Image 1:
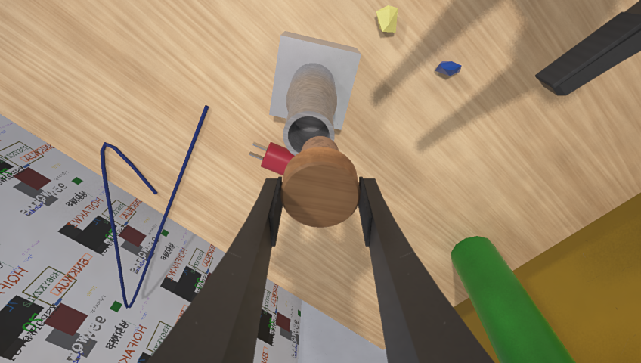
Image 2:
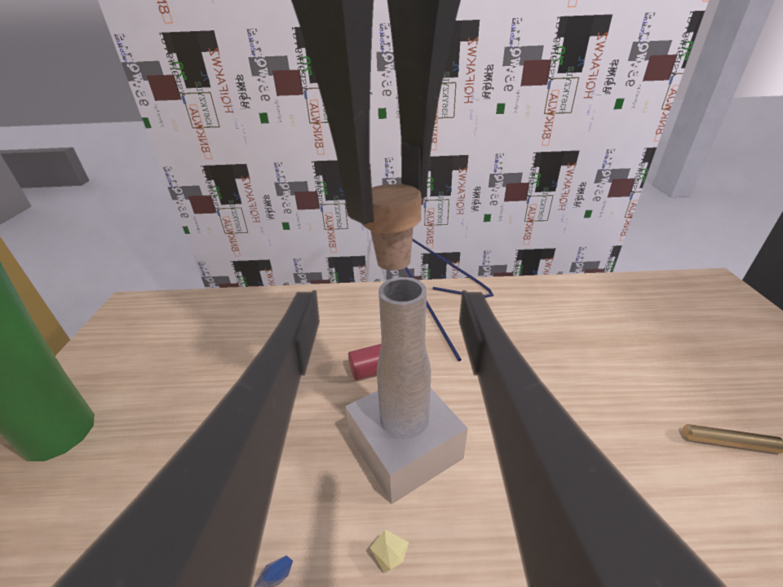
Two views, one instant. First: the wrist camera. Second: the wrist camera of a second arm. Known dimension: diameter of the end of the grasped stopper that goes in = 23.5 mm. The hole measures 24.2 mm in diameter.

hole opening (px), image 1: (308, 136)
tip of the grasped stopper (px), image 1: (320, 153)
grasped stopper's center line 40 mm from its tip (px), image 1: (320, 197)
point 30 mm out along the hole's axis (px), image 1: (306, 158)
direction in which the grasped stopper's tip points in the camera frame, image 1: [-0.01, -0.52, 0.85]
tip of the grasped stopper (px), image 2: (393, 261)
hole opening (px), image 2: (402, 290)
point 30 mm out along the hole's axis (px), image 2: (401, 247)
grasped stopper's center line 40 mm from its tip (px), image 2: (389, 195)
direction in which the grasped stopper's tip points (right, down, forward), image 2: [0.06, 0.82, 0.57]
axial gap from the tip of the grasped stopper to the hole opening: 23.4 mm
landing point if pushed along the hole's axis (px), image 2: (394, 294)
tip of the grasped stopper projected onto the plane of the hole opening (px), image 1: (320, 136)
